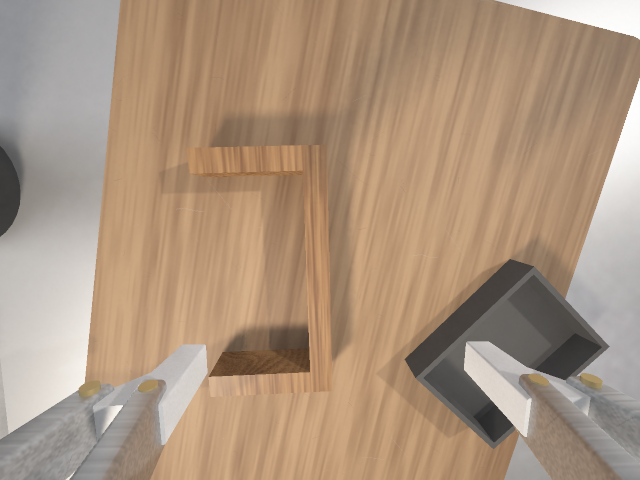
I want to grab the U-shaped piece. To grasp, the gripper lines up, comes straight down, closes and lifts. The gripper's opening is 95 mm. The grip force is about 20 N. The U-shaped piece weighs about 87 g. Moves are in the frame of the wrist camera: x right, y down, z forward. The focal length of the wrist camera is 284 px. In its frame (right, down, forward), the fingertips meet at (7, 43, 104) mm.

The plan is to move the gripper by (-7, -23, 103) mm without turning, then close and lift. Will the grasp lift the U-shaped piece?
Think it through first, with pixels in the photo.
Open fingertips: (253, 268) and (383, 267)
Their height above the table: 10 mm
Way in: clear.
The fingers overlap it by 22 mm from their tips.
Width at the pads: 14 mm
Once gripped, the pads press on it head-on.
Weight: about 87 g
Center of mass: (290, 271), 18 mm horizontally from the middle of where it's gripped
The pads can hold that.
Answer: Yes.

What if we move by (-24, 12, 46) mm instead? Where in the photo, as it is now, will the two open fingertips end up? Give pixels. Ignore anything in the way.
(195, 345) and (375, 343)

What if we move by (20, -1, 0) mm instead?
(262, 357) and (519, 353)

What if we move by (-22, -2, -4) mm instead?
(139, 359) and (410, 355)

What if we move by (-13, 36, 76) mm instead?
(233, 365) and (383, 363)
